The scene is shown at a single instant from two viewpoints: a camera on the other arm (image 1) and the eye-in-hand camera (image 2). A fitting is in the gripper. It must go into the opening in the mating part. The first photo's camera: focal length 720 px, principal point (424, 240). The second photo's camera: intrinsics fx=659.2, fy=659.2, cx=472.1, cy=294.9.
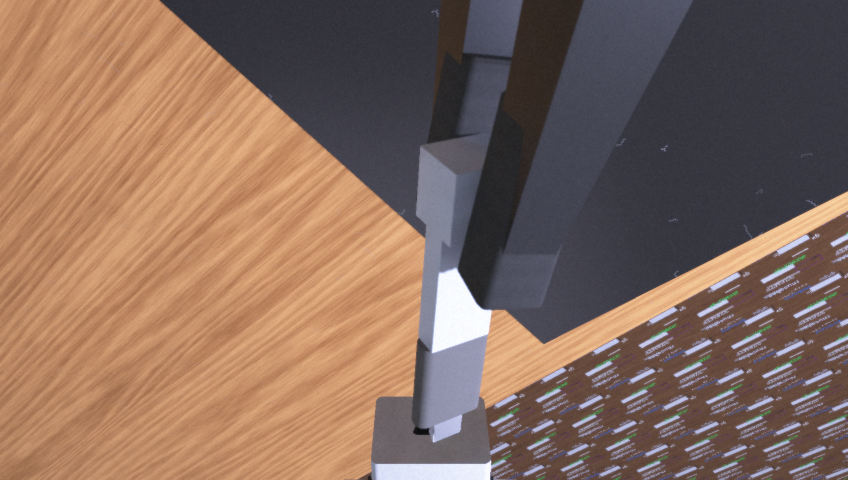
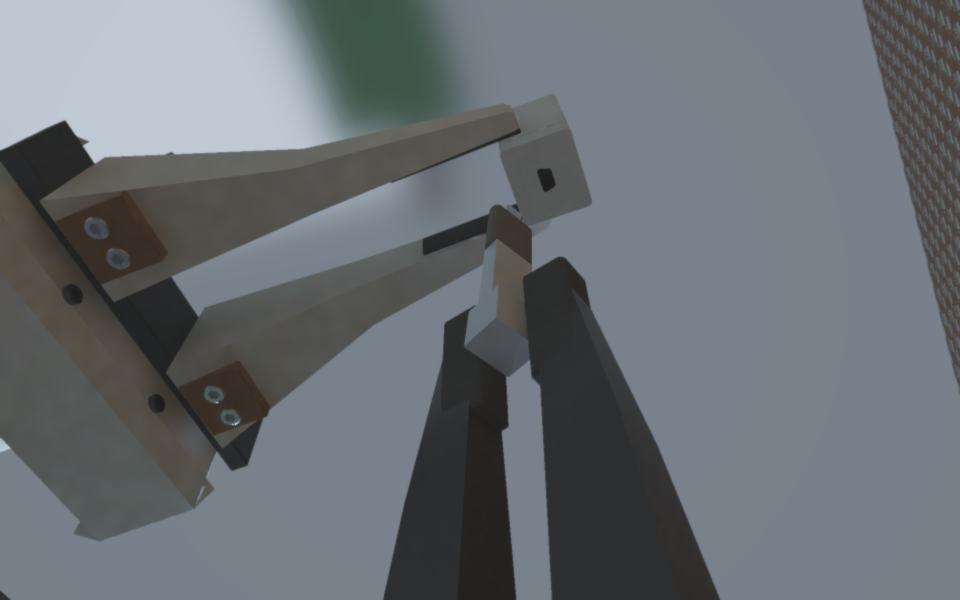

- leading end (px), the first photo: (442, 432)
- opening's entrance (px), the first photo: (430, 428)
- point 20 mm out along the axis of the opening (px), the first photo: (431, 332)
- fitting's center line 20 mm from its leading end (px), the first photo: (453, 334)
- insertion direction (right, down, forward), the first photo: [0.00, 0.89, 0.45]
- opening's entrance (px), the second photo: (546, 179)
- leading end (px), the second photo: (511, 212)
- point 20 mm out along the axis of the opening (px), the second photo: (555, 212)
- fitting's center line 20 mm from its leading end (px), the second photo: (508, 258)
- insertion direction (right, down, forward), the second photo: [0.01, -0.49, 0.87]
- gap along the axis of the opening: 7.8 mm
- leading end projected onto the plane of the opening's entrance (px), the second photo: (510, 199)
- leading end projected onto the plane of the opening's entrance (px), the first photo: (442, 469)
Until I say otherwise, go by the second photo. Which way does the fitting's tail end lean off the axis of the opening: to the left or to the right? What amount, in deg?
5° left
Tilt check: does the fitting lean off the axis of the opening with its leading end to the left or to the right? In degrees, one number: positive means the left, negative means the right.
-5
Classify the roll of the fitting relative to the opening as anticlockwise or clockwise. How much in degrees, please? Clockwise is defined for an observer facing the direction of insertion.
30° anticlockwise
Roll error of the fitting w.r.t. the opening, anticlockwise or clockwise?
anticlockwise
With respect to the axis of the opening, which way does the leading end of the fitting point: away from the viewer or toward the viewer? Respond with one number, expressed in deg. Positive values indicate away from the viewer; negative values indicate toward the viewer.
-4
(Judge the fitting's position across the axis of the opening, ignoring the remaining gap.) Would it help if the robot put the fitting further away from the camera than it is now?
No
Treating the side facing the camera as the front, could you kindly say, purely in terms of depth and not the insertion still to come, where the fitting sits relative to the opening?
Behind it
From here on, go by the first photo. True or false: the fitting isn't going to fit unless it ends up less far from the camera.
False
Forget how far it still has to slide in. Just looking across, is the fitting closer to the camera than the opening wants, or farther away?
closer
